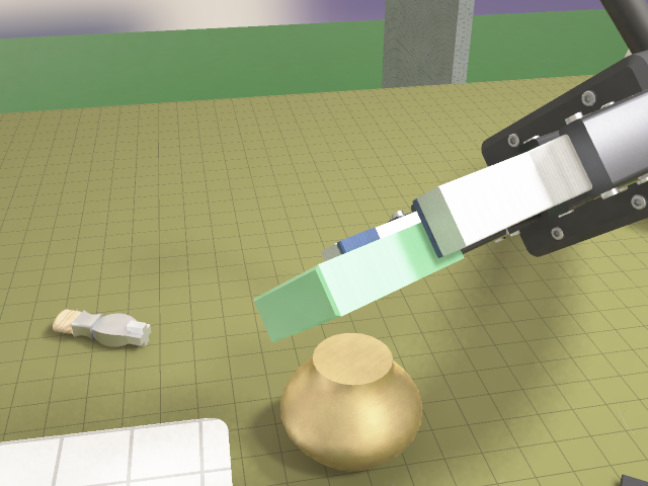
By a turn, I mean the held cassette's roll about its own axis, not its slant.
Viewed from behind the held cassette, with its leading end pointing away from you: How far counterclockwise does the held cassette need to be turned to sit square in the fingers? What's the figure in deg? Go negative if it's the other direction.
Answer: 0.0
